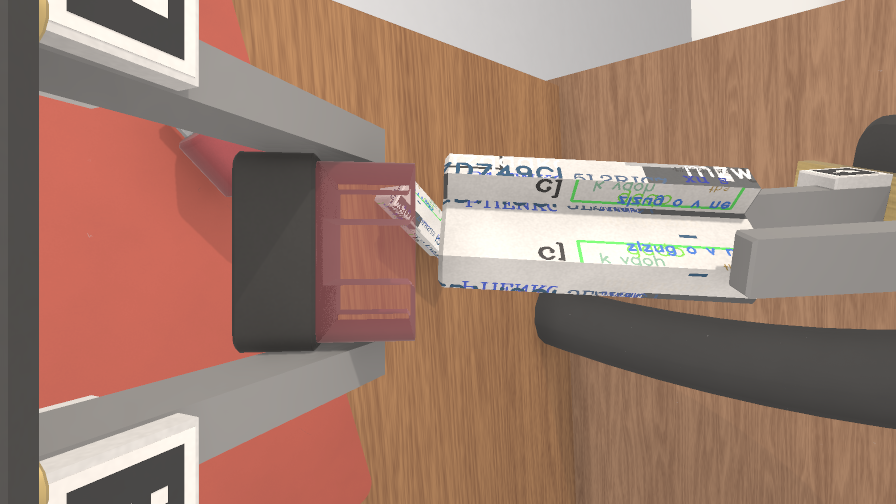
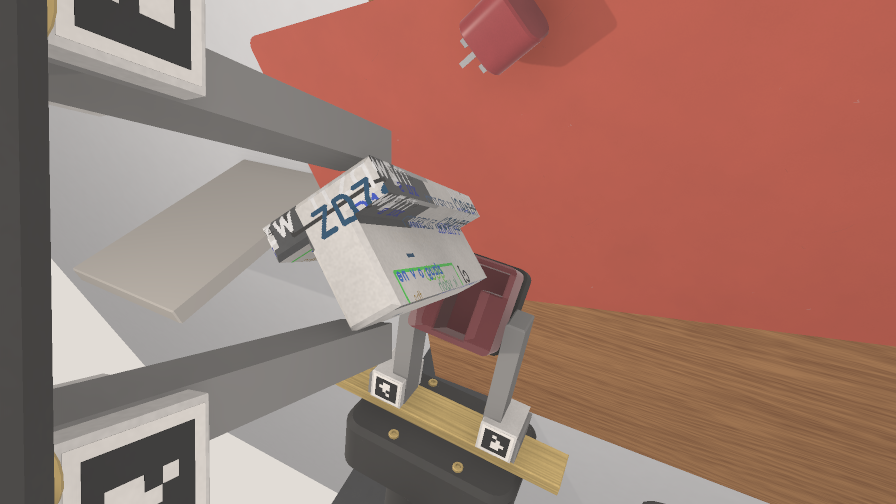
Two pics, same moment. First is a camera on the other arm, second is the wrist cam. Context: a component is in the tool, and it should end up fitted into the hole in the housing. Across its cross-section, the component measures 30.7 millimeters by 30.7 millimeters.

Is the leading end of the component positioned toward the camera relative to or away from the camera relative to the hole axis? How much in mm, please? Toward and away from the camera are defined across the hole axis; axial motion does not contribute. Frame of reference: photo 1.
away, 17.2 mm
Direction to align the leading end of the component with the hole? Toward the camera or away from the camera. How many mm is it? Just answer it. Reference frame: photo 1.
toward, 17.2 mm
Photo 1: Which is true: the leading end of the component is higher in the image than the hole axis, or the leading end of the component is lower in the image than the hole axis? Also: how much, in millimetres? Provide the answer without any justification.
higher, 5.7 mm
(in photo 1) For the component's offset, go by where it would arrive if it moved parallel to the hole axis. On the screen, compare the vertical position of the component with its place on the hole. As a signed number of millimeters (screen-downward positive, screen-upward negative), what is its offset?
-5.7 mm
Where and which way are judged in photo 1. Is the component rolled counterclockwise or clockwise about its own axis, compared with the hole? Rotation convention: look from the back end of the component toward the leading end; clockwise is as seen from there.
counterclockwise
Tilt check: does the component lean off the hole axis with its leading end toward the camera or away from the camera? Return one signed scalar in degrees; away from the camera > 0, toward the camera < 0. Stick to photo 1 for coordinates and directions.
8
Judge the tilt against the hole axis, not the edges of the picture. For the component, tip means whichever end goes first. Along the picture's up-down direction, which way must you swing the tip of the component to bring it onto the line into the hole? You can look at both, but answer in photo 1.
Downward
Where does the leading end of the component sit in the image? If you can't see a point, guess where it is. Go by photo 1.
[441, 230]
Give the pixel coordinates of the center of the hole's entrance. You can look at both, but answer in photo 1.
[411, 252]
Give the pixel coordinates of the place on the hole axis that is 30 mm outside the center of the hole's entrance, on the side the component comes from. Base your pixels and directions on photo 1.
[531, 252]
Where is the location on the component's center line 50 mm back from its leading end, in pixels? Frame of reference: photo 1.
[618, 239]
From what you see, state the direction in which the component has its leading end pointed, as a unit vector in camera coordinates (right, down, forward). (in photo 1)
[-1.00, -0.05, 0.02]
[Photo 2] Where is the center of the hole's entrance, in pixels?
[460, 297]
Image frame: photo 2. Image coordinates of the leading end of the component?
[454, 250]
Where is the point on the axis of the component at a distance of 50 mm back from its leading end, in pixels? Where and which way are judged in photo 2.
[406, 252]
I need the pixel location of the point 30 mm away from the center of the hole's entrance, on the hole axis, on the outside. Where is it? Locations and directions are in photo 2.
[437, 294]
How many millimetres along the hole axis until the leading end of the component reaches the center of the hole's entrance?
9.2 mm
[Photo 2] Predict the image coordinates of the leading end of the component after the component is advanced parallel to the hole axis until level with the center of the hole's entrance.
[461, 253]
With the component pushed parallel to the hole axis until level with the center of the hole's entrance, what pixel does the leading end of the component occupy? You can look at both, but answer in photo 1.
[409, 230]
